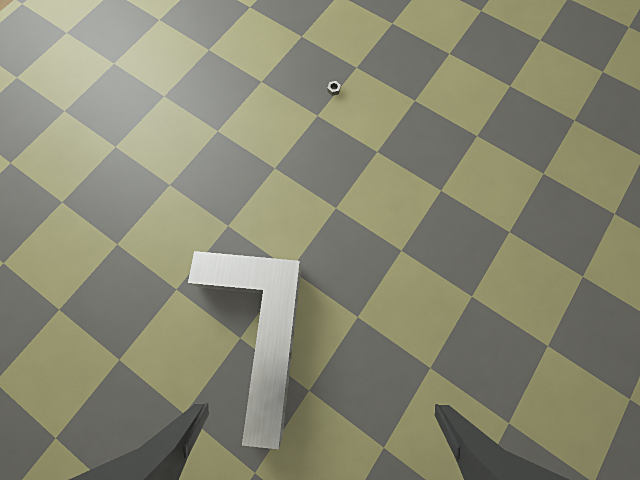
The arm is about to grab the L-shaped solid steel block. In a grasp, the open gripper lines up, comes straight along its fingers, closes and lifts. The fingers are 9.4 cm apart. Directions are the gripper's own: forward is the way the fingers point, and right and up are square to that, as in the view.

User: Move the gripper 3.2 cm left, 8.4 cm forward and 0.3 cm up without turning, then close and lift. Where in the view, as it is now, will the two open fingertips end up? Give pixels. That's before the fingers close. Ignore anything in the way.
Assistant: (200, 322) and (345, 322)

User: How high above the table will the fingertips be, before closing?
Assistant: 1.2 cm

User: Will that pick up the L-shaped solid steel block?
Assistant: Yes.

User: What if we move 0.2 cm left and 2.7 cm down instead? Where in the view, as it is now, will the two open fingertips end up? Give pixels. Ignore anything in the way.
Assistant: (208, 466) and (427, 467)

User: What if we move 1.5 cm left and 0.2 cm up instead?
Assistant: (173, 403) and (399, 404)
